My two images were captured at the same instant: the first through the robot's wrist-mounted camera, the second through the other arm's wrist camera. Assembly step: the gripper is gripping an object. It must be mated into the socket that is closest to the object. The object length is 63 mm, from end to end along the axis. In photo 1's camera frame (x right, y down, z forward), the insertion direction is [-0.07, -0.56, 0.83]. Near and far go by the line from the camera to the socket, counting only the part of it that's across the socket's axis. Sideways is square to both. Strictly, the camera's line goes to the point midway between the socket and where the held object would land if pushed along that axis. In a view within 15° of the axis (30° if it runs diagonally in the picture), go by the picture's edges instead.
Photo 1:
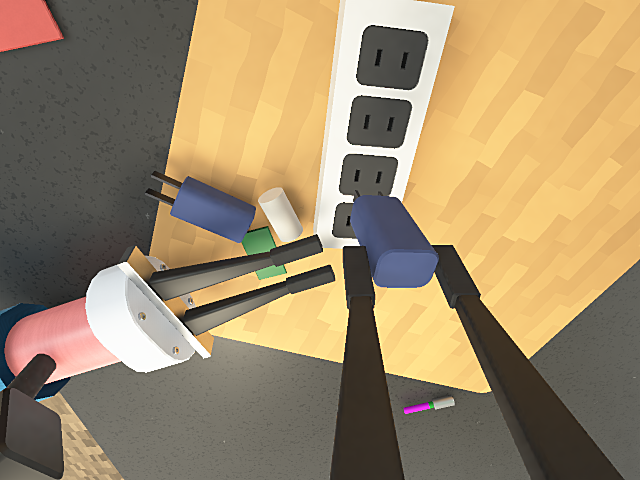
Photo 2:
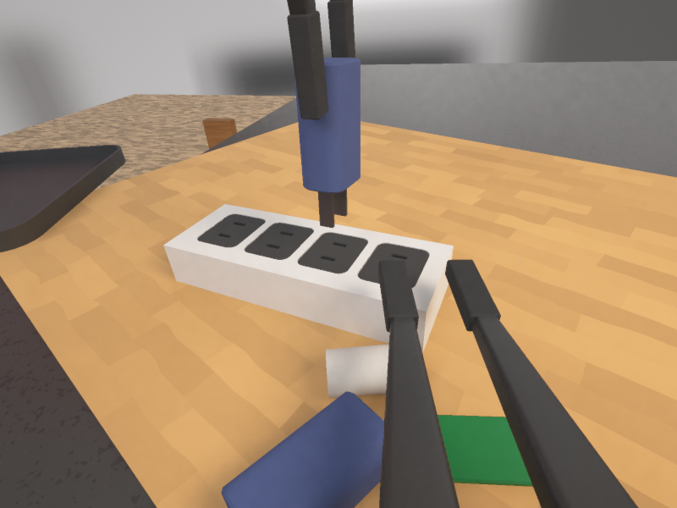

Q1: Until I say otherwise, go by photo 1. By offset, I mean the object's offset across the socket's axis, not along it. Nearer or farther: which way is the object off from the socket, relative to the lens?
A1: Farther
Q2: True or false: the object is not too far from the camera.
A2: False
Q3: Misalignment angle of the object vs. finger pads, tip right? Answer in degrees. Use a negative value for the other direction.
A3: -7
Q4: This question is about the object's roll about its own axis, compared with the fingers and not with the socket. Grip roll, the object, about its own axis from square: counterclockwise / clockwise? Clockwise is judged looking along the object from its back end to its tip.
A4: clockwise
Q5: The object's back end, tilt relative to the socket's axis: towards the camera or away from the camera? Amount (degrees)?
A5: 2° away
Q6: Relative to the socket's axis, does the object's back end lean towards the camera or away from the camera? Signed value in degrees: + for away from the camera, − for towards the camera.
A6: 2
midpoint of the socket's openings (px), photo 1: (368, 176)
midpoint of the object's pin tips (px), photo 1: (366, 196)
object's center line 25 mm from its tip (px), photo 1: (379, 220)
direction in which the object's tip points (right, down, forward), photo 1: [-0.13, -0.56, 0.82]
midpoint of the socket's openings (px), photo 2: (333, 251)
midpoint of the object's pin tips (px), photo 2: (334, 220)
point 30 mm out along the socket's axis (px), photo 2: (329, 192)
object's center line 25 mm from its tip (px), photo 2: (331, 164)
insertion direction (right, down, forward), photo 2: [0.06, 0.83, 0.55]
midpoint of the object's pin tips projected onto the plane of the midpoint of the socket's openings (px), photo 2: (336, 256)
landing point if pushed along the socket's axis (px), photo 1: (360, 181)
